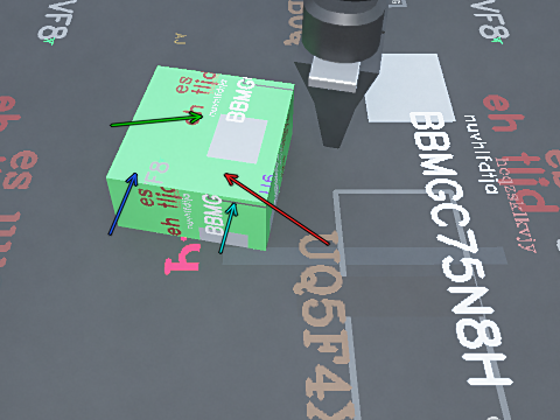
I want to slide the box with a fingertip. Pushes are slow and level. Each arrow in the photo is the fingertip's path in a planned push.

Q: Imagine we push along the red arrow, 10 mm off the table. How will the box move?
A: It slides along with almost no turn.

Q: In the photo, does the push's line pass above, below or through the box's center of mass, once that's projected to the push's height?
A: Through it

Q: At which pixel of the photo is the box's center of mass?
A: (208, 153)

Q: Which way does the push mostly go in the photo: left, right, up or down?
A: left
